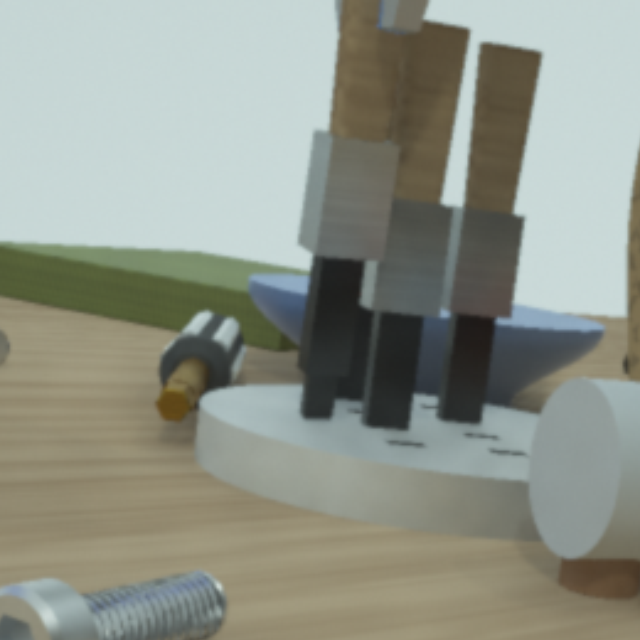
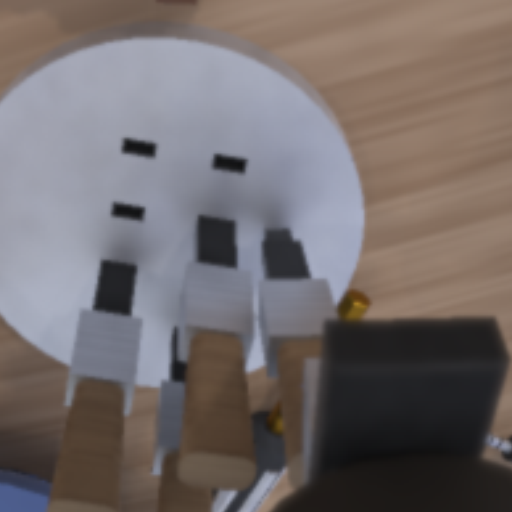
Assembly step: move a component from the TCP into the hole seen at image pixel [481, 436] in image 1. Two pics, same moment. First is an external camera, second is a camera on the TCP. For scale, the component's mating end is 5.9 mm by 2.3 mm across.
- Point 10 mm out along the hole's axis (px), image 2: (124, 235)
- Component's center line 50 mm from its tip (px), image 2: (304, 351)
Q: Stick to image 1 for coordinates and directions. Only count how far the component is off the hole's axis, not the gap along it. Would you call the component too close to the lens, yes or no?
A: Yes
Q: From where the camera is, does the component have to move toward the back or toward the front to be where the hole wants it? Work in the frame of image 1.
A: back
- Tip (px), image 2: (276, 232)
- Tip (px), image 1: (315, 418)
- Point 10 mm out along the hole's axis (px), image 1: (489, 385)
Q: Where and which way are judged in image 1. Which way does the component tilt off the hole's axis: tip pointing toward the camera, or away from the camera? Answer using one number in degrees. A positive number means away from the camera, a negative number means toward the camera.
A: 8
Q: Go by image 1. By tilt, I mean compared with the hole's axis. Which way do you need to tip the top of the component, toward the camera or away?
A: away
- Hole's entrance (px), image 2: (128, 211)
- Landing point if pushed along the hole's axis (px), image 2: (276, 231)
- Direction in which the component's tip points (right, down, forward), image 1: [-0.18, 0.91, 0.37]
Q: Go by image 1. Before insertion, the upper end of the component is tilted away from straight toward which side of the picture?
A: Right
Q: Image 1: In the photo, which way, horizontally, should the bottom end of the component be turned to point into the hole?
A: Right
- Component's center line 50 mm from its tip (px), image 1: (355, 146)
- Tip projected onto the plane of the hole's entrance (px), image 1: (315, 422)
